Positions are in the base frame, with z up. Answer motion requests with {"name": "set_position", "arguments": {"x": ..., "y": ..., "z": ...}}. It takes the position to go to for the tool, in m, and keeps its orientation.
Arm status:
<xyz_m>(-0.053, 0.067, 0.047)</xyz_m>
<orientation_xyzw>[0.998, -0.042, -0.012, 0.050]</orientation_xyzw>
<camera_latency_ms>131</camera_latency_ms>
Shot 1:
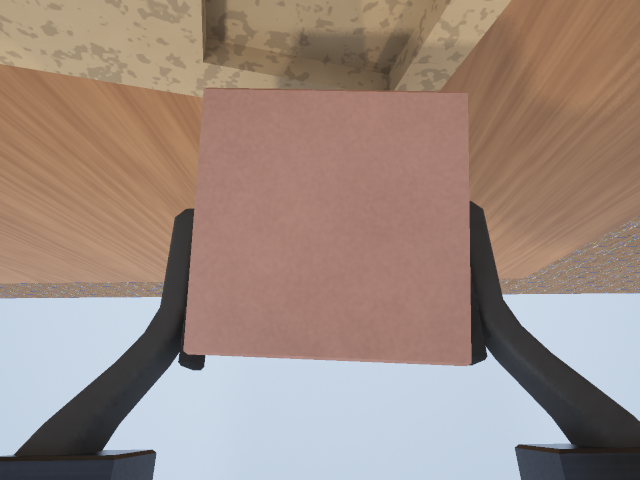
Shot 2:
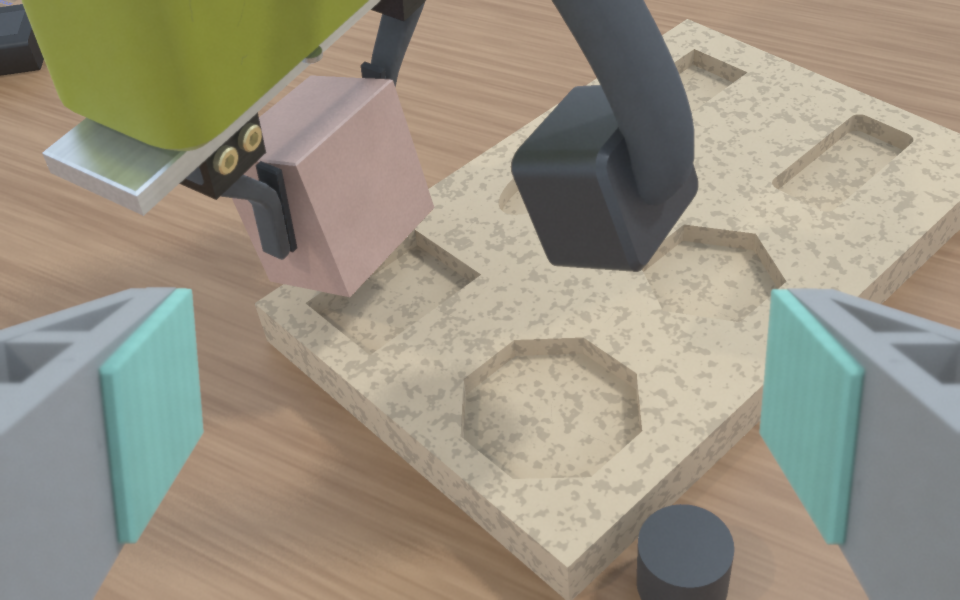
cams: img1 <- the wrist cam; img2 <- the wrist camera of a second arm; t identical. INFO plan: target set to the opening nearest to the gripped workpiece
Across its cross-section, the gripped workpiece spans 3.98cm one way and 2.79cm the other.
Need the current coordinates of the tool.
(-0.053, 0.067, 0.047)
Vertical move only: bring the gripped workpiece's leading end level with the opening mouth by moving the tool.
{"name": "set_position", "arguments": {"x": -0.053, "y": 0.067, "z": 0.032}}
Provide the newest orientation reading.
[0.998, -0.042, -0.012, 0.050]
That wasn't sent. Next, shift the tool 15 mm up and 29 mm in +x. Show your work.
Now at (-0.053, 0.067, 0.047)
Move by (0.029, 0.000, 0.015)
x: -0.053 + 0.029 = -0.024
y: 0.067 + 0.000 = 0.067
z: 0.047 + 0.015 = 0.062
So: {"name": "set_position", "arguments": {"x": -0.024, "y": 0.067, "z": 0.062}}
